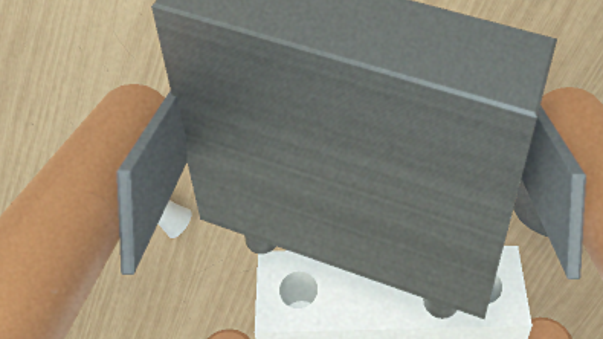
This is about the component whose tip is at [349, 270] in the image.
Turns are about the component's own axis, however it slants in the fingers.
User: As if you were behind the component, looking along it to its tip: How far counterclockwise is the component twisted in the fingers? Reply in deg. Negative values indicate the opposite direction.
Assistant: -20
